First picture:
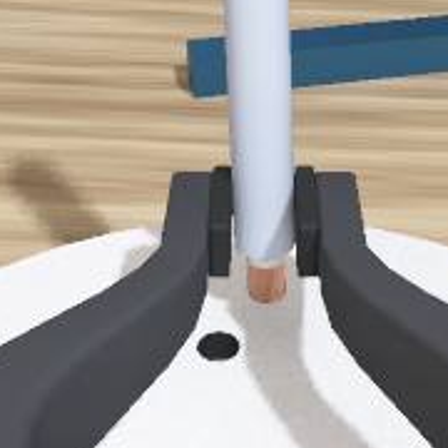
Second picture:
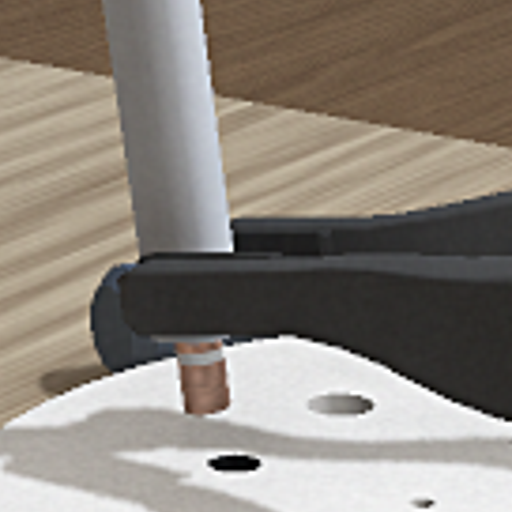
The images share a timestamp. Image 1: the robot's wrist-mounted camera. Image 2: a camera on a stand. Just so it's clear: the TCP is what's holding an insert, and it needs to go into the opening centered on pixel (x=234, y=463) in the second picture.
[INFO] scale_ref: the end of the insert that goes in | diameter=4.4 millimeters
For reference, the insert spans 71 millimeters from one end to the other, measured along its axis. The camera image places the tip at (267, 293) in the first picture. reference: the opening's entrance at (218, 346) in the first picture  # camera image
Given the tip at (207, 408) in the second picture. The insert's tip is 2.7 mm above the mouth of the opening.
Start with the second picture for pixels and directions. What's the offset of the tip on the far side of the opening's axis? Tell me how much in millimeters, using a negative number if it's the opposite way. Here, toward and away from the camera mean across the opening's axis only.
+7.8
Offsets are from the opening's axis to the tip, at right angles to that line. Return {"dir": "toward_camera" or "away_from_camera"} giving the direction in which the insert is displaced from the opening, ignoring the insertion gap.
{"dir": "away_from_camera"}
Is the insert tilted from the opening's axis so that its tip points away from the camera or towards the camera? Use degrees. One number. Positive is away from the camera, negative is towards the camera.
-2.1
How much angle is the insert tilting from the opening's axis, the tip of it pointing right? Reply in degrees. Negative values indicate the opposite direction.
+7.6
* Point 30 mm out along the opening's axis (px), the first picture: (212, 125)
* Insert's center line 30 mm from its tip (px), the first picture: (258, 56)
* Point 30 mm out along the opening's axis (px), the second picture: (236, 145)
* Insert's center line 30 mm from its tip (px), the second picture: (164, 93)
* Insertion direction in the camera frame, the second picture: [-0.04, 0.94, 0.35]
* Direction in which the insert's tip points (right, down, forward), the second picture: [0.10, 0.94, 0.32]
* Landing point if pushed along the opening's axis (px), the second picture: (207, 435)
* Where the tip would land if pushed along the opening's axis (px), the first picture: (267, 310)
